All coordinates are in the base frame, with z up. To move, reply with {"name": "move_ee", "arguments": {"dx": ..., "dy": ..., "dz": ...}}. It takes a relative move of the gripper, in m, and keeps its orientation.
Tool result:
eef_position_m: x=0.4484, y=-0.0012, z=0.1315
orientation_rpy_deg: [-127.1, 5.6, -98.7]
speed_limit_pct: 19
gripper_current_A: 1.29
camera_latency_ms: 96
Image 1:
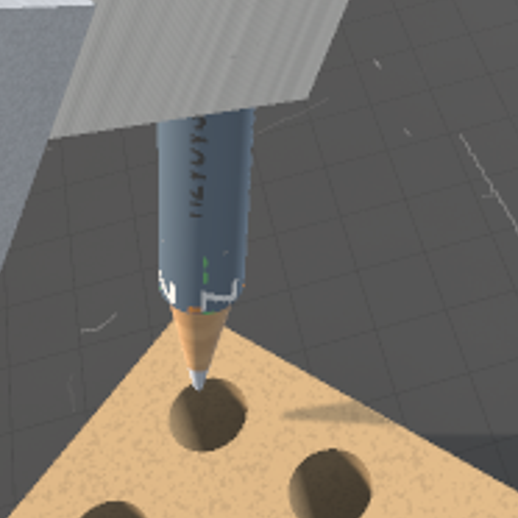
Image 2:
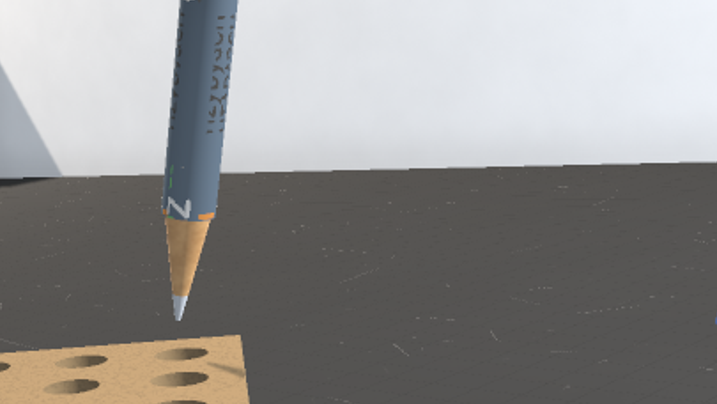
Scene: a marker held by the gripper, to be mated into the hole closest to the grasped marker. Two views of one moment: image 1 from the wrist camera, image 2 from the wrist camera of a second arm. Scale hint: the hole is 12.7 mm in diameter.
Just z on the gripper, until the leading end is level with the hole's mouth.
{"name": "move_ee", "arguments": {"dx": 0.0000, "dy": 0.0000, "dz": -0.0083}}
